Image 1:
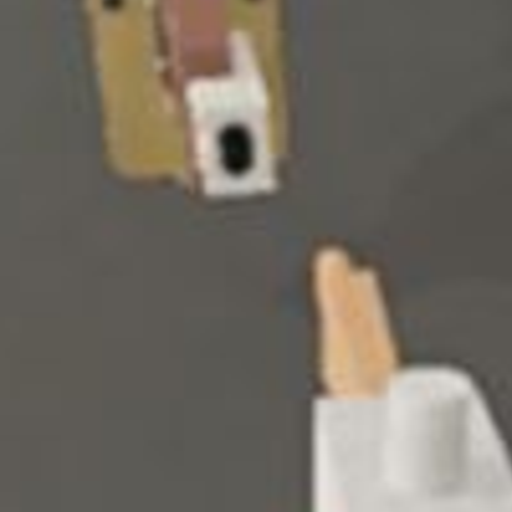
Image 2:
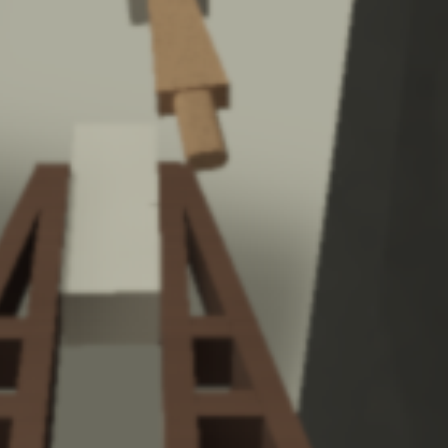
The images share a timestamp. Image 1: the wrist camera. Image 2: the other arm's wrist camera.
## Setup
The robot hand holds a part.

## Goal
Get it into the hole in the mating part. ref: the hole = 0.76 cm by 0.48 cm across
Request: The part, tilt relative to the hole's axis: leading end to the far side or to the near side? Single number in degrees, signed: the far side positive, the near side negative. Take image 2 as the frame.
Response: 1

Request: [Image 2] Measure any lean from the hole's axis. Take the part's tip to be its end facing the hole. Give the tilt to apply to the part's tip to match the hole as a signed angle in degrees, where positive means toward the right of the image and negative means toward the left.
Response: -5°

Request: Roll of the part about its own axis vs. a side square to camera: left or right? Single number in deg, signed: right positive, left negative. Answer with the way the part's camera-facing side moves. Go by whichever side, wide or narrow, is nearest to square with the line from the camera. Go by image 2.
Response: 8

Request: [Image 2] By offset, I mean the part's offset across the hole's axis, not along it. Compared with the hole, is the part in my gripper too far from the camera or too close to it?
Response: It's too far from the camera.

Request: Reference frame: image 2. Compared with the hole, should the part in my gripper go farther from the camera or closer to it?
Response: It should go closer to the camera.

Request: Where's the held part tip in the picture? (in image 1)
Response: (333, 275)

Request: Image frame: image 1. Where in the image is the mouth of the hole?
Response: (236, 149)

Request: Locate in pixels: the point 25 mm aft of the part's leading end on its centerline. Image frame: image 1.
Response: (356, 350)

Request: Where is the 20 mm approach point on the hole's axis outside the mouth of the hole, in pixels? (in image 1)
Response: (249, 209)

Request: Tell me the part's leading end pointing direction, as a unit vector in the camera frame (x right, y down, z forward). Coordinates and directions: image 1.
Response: [-0.20, -0.37, 0.91]

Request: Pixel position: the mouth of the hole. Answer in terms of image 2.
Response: (115, 148)

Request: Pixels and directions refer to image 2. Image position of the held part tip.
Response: (207, 161)

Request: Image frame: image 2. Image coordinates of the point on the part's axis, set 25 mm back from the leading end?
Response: (187, 74)

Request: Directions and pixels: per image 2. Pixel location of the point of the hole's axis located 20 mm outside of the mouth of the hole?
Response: (118, 73)

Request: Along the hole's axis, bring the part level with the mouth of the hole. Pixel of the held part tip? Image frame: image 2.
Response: (211, 204)

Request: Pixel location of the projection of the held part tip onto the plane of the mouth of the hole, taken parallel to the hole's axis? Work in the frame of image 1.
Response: (323, 243)

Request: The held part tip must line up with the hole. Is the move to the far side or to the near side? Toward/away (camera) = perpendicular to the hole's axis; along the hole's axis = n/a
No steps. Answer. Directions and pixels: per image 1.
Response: near side
